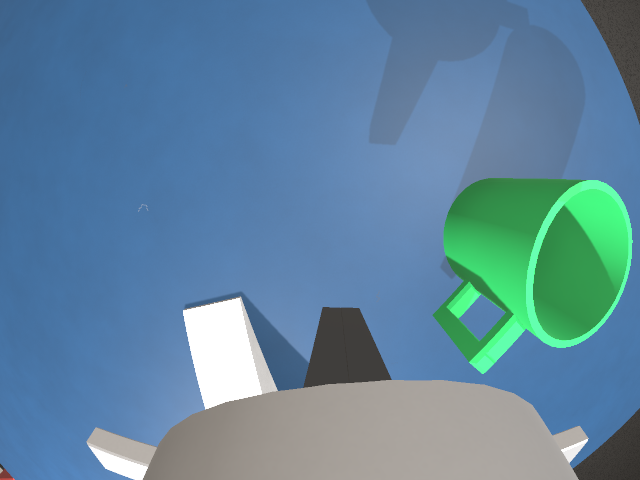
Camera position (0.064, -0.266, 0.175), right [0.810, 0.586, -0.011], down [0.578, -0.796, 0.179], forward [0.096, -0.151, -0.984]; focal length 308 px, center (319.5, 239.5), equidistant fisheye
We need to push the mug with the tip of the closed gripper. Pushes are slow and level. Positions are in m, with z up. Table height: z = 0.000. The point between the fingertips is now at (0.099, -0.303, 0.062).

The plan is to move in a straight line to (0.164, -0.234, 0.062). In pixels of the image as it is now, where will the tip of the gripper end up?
(540, 267)

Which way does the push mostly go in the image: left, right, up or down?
right

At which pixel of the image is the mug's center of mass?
(518, 254)

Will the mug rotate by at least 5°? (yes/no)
no

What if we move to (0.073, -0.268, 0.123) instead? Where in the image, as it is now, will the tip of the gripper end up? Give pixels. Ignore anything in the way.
(362, 227)

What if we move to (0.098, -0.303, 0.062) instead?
(337, 313)

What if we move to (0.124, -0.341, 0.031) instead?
(332, 366)

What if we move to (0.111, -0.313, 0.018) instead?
(342, 306)

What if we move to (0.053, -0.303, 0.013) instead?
(266, 229)

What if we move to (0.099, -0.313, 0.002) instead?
(325, 285)
